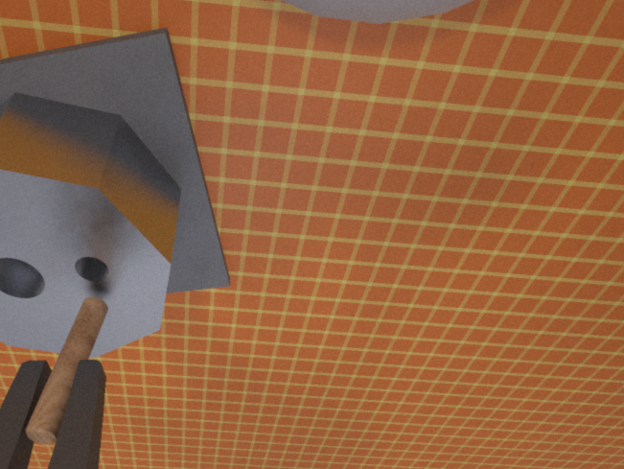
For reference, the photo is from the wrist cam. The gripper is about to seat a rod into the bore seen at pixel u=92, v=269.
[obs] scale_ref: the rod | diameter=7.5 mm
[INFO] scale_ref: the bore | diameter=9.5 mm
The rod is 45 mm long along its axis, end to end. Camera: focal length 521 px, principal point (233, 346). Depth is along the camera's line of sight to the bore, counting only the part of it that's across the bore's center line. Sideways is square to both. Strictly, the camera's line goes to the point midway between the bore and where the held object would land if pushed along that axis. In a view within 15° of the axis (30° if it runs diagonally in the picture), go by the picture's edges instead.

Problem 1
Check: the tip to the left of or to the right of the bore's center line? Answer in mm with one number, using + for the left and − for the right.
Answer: -3.7

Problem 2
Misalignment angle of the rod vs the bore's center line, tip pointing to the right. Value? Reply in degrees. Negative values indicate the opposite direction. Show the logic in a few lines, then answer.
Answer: Tip at (96, 304)
30 mm back along its center line: (61, 387)
If it were straight, that would be at (75, 388)
The difference has a component of 13.8 px to the left
At about 4.03 px/mm, that's 13.8 / 4.03 = 3.4 mm
Its tail end leans asin(3.4 / 30) = 7° that way, so its tip points to the right
Final answer: 7

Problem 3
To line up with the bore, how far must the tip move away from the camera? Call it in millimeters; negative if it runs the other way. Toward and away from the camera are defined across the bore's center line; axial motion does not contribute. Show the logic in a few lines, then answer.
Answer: Tip at (96, 304), bore at (92, 269)
Gap along the axis ≈ 3.1 mm
Pushed straight in, it lands at (98, 296)
Its miss has a component of 24.4 px further from the camera
Scale that way ≈ 2.37 px/mm
Offset = 24.4 / 2.37 = 10.3 mm
Final answer: -10.3

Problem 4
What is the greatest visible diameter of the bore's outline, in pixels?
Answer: 35 px

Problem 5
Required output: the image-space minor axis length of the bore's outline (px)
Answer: 23 px

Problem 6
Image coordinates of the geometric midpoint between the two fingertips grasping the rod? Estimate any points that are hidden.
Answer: (66, 365)

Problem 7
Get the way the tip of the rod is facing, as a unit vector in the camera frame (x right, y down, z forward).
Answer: [0.14, -0.77, 0.62]

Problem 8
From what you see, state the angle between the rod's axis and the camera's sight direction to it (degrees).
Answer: 51°

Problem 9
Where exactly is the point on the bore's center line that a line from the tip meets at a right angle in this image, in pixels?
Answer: (89, 277)
